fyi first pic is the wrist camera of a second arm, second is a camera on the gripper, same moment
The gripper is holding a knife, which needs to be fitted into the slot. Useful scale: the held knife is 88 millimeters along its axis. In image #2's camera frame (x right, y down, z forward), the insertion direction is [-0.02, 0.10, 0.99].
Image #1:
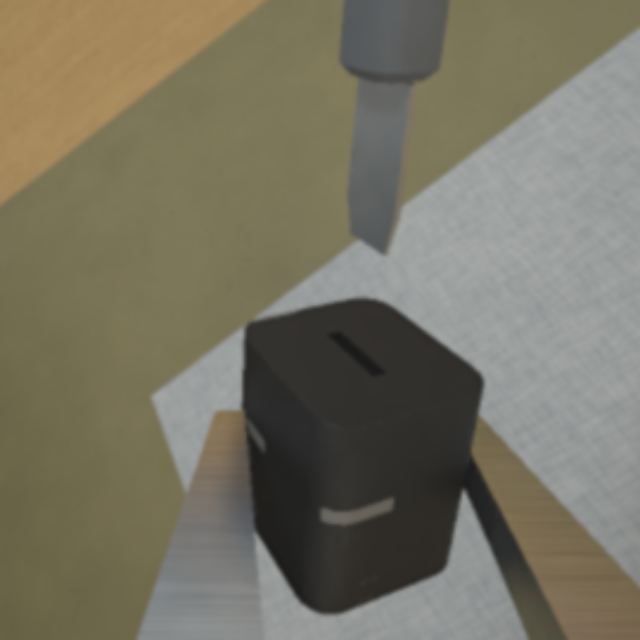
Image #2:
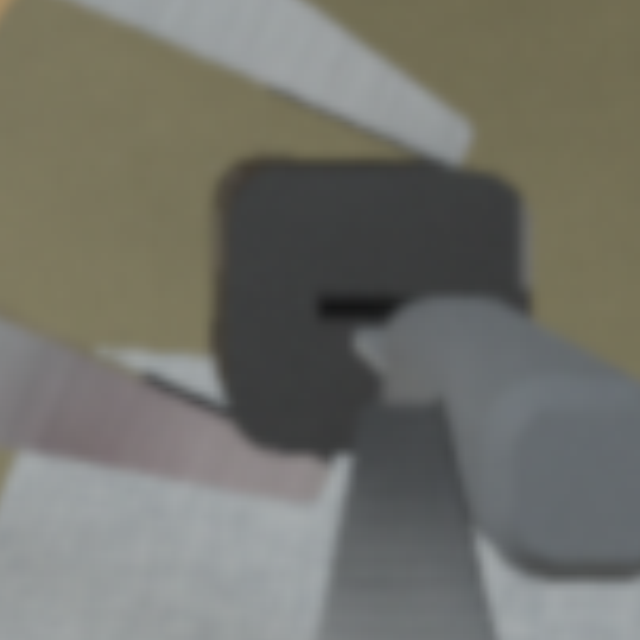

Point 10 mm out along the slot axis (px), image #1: [360, 309]
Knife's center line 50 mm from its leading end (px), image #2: [489, 399]
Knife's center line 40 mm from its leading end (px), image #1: [393, 25]
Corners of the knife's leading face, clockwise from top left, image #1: [350, 233], [352, 233], [387, 255], [384, 256]
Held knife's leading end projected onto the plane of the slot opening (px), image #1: [355, 352]
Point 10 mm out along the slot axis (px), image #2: [391, 317]
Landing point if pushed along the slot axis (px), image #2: [380, 308]
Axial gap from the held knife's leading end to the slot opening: 24.1 mm
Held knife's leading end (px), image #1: [368, 244]
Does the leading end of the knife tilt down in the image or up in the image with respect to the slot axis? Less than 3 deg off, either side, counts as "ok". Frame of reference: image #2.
ok
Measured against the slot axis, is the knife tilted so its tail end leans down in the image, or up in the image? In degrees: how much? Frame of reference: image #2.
0 deg
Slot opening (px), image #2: [380, 308]
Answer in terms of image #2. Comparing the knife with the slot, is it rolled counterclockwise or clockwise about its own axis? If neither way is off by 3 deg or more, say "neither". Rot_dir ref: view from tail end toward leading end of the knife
neither
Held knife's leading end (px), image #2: [408, 331]
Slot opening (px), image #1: [355, 352]
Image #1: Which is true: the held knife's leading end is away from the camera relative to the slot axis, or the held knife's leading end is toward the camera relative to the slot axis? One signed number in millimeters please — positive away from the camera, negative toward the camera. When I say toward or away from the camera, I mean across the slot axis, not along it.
0.0
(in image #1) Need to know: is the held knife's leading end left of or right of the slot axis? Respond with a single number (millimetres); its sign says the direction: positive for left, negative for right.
0.0
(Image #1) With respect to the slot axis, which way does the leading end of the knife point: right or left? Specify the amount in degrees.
0 deg
